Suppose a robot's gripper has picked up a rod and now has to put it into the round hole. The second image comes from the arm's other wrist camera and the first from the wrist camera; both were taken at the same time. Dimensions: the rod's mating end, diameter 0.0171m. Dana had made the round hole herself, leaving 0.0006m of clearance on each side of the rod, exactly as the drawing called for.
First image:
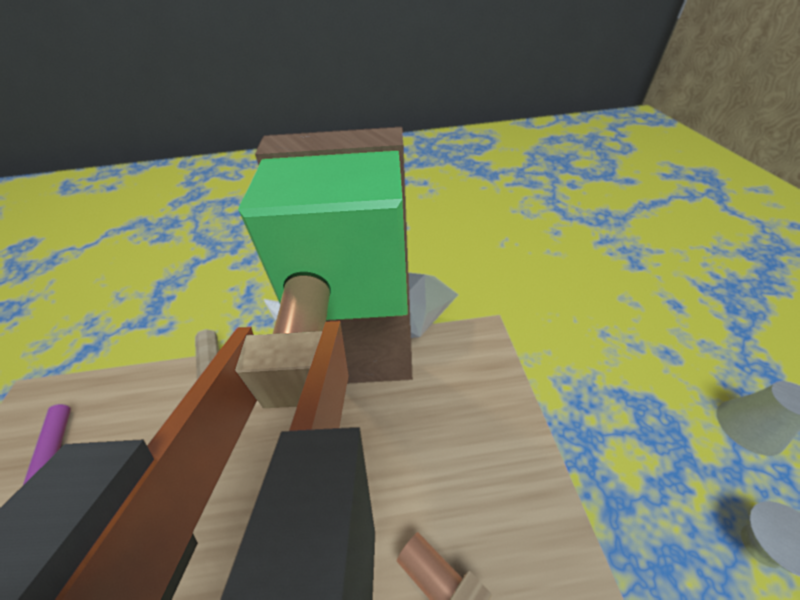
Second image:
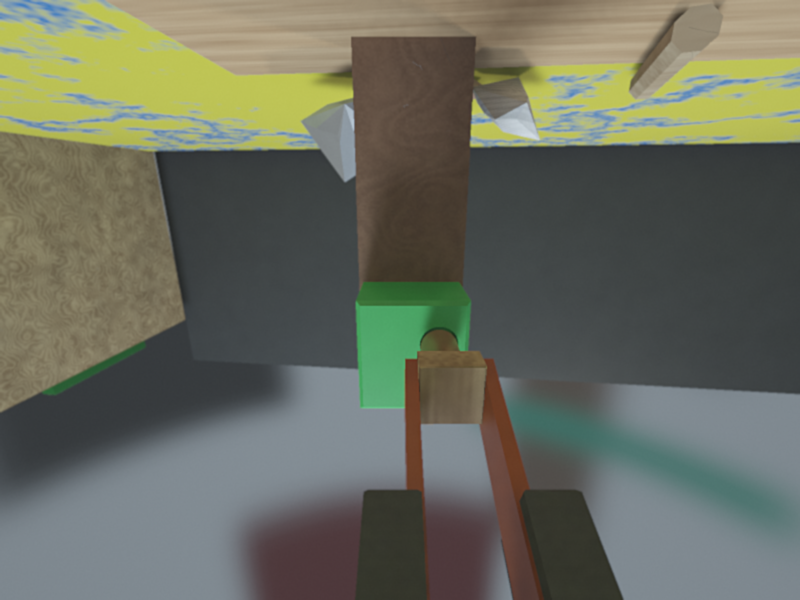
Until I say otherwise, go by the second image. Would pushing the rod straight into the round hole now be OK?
Yes. It's lined up and straight, so push it straight in.
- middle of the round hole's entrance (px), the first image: [307, 288]
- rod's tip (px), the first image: [307, 292]
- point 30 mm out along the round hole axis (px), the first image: [294, 352]
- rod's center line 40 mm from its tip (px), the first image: [288, 384]
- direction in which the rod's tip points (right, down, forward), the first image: [-0.04, -0.73, 0.68]
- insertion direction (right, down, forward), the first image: [-0.04, -0.73, 0.68]
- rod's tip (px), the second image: [438, 347]
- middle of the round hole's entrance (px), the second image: [439, 344]
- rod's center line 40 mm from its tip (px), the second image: [451, 394]
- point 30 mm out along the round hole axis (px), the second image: [447, 376]
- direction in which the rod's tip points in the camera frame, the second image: [0.00, -0.30, 0.96]
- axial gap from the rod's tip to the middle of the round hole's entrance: 2 mm
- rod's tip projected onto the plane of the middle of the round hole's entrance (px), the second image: [438, 345]
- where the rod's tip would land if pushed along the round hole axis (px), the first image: [308, 288]
